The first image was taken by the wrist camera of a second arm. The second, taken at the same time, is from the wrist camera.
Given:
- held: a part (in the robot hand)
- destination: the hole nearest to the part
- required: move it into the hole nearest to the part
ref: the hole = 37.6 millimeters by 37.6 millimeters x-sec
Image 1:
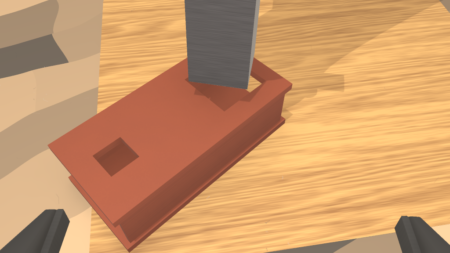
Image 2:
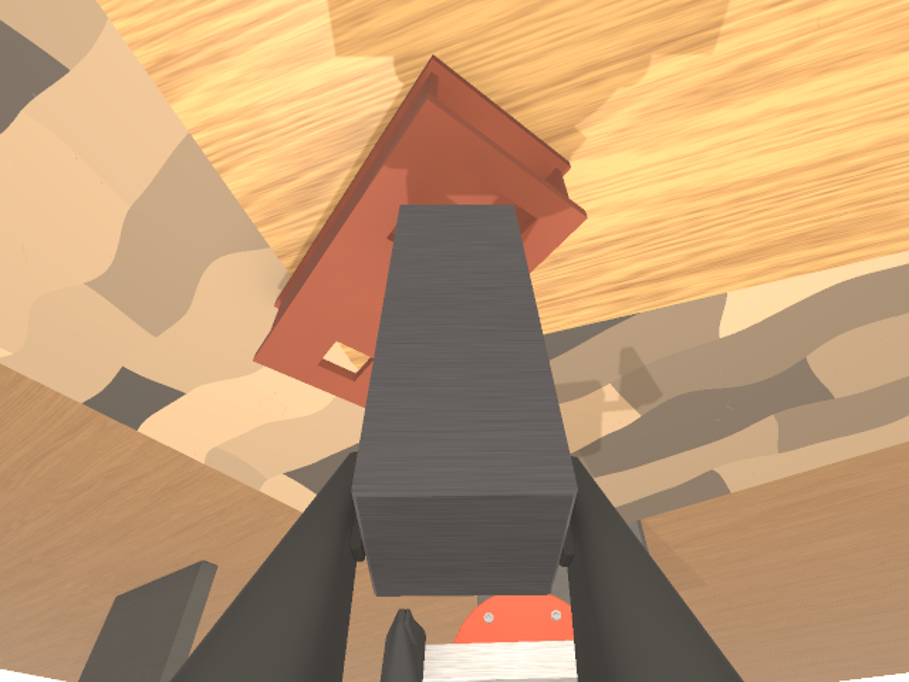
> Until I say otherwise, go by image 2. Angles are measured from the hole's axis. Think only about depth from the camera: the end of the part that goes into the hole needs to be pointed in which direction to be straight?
Toward the camera
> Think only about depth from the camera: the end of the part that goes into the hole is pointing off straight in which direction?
Away from the camera
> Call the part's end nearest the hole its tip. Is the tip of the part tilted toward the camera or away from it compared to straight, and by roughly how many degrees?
Away from the camera, 5°
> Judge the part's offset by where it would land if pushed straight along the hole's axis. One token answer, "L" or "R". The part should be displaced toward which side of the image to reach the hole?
R
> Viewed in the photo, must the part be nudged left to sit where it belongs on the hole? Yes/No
No
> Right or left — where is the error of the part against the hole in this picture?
Left
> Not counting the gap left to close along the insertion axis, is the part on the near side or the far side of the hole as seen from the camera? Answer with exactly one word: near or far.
far
